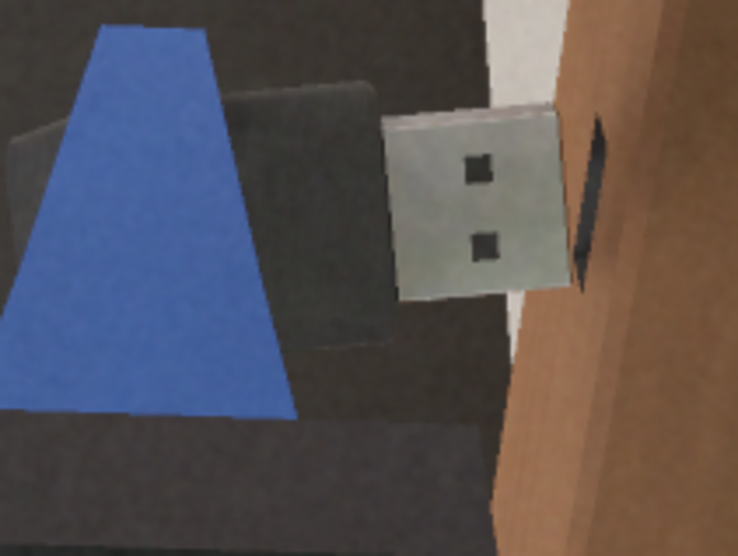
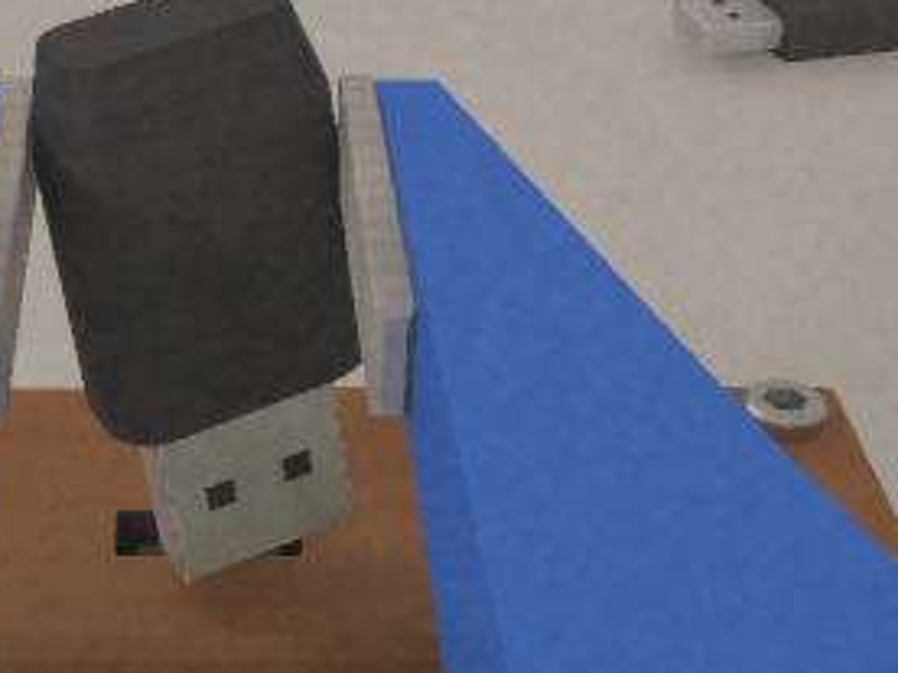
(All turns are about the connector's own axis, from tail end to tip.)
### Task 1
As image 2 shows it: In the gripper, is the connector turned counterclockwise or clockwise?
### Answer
Counterclockwise
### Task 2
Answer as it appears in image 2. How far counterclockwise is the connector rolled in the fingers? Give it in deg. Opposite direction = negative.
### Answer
22
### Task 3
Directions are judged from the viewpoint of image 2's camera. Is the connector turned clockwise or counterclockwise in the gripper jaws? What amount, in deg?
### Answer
22° counterclockwise
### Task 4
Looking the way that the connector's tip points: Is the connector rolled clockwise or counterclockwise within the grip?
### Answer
Counterclockwise
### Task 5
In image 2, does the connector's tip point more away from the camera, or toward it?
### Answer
Away
